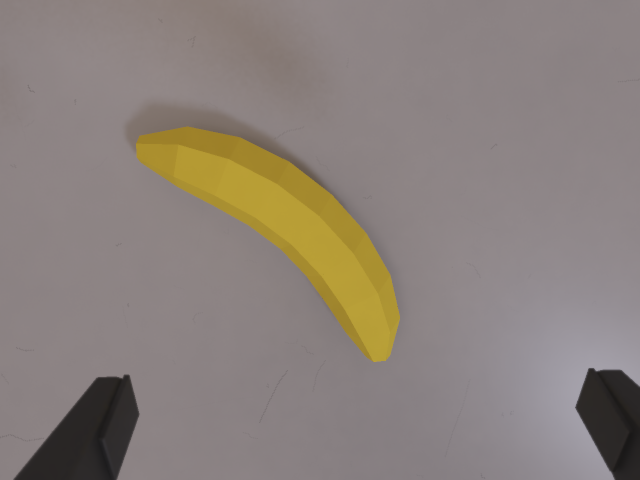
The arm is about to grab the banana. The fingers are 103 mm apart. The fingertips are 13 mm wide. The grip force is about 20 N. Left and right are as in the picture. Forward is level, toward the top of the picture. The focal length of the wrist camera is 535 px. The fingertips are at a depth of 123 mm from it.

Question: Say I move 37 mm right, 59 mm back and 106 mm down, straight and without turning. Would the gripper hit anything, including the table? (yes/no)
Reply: yes

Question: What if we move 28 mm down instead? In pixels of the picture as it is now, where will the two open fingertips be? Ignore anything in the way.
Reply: (166, 339) and (533, 334)

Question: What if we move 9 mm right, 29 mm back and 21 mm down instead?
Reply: (198, 442) and (561, 437)
